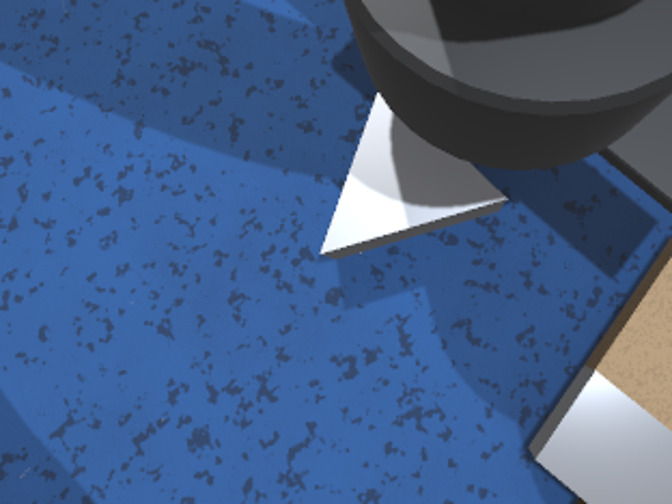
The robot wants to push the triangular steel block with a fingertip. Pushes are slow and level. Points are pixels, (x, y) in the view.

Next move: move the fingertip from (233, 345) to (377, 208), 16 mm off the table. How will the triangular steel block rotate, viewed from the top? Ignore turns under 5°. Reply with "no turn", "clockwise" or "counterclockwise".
no turn
